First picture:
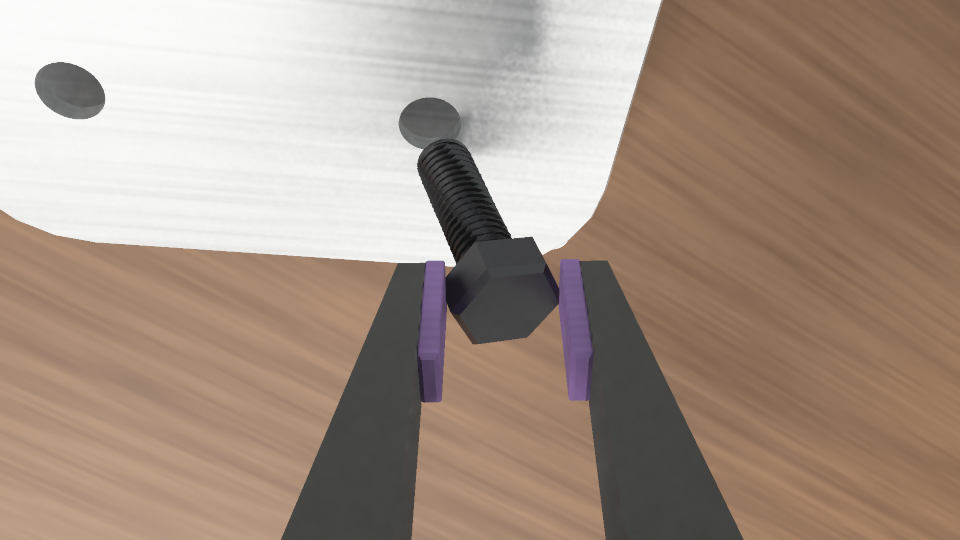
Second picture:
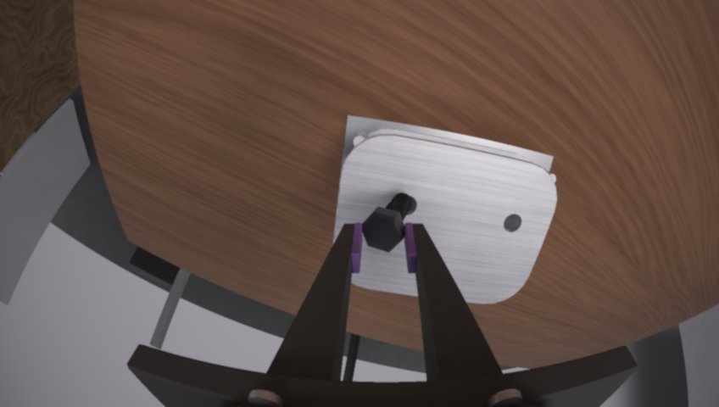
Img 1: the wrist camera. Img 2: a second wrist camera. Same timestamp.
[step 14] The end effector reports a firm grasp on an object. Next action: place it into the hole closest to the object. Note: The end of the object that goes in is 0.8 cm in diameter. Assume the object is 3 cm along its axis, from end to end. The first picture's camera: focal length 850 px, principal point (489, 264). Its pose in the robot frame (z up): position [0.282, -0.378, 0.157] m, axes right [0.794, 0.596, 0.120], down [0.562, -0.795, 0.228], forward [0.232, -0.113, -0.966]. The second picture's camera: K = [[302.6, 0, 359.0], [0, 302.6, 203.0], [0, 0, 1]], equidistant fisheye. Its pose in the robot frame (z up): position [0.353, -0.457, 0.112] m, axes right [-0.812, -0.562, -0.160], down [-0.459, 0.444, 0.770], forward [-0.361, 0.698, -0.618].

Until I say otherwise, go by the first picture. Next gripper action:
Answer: Tilt the object's back end 14° left, pivoting on its tip. Move the object 1.8 mm left and 3.2 mm toward the camera. Then slide it straight in.

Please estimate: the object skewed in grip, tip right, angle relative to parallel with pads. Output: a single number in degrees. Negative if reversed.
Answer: -17
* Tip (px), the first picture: (443, 160)
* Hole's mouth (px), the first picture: (429, 124)
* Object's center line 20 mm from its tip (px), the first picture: (484, 252)
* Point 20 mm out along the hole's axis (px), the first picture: (430, 213)
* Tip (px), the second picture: (402, 201)
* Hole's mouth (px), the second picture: (406, 205)
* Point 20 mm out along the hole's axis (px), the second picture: (408, 226)
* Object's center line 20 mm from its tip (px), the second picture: (389, 220)
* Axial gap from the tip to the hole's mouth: 4.3 mm
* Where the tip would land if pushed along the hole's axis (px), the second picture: (402, 197)
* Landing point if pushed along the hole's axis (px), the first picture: (442, 142)

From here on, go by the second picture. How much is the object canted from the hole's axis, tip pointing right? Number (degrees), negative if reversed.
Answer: 14

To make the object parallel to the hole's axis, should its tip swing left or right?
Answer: Left
